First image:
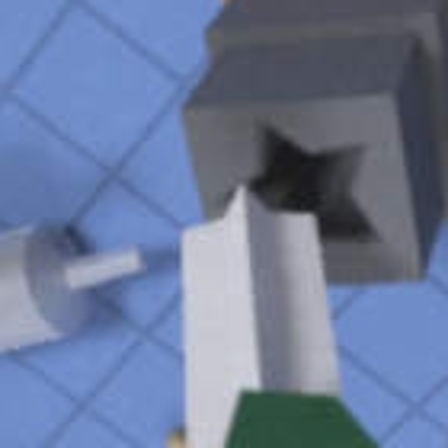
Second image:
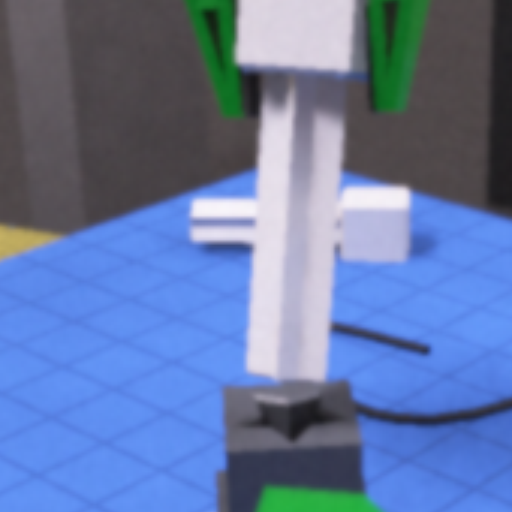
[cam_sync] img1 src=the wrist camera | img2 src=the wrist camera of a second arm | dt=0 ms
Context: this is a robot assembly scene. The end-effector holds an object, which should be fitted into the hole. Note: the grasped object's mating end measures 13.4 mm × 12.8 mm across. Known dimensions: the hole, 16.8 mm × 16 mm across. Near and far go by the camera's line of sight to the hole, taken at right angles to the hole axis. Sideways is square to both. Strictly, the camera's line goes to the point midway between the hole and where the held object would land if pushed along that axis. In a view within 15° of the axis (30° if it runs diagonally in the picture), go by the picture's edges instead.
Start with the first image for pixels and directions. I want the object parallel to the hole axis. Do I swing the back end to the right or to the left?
left
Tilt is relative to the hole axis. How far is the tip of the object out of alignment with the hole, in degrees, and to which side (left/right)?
17 degrees, left
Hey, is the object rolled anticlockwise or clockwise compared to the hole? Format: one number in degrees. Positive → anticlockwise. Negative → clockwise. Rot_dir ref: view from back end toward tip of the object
-23
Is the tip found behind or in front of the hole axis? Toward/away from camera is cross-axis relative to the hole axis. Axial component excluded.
behind
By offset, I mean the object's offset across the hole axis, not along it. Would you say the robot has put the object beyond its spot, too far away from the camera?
Yes
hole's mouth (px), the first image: [302, 197]
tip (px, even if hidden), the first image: [250, 237]
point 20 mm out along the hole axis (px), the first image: [256, 293]
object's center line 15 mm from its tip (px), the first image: [258, 324]
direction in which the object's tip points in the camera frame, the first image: [-0.12, -0.54, 0.83]
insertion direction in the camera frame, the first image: [0.18, -0.47, 0.86]
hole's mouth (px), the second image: [289, 414]
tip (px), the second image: [289, 378]
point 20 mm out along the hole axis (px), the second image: [285, 304]
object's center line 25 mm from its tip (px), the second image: [300, 223]
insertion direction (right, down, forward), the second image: [0.00, 0.88, 0.47]
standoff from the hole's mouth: 8.6 mm
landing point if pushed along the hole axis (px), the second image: [291, 424]
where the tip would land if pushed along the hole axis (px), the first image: [270, 199]
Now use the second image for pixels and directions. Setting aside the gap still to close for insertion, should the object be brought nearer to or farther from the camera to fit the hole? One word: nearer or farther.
farther
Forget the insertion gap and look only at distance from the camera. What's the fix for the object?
Move it away from the camera.
